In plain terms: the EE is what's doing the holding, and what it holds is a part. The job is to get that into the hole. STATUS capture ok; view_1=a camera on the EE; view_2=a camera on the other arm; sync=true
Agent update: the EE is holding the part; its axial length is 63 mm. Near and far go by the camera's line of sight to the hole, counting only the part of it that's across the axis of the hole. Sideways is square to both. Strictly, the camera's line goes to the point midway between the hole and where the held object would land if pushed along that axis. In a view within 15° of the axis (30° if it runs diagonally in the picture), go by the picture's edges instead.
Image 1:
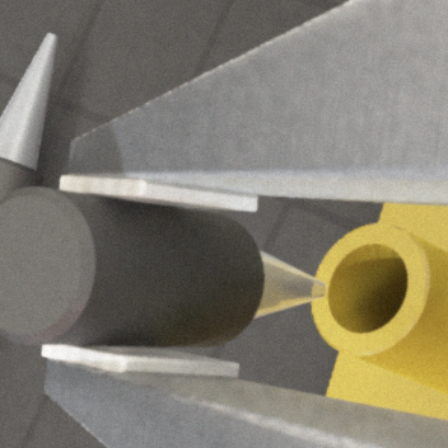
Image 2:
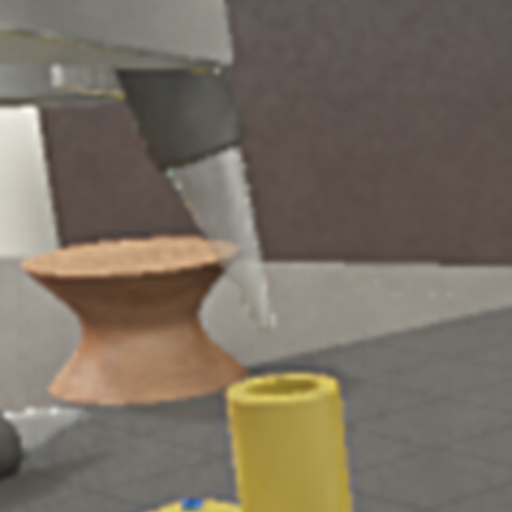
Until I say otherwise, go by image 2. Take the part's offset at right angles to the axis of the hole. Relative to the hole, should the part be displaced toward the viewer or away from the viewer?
Toward the viewer
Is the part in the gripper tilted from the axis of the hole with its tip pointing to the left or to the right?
Right
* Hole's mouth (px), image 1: (367, 288)
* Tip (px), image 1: (318, 289)
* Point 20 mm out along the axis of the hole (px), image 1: (280, 248)
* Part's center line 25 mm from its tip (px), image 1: (220, 281)
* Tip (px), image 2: (267, 328)
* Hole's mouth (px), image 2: (282, 387)
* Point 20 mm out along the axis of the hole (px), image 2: (268, 260)
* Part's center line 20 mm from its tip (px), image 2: (220, 205)
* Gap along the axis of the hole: 9.1 mm
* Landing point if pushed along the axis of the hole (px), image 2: (273, 384)
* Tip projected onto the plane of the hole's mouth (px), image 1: (356, 306)
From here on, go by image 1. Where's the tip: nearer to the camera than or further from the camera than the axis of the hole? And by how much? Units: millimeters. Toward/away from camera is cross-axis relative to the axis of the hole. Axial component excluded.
Further, 0.3 mm
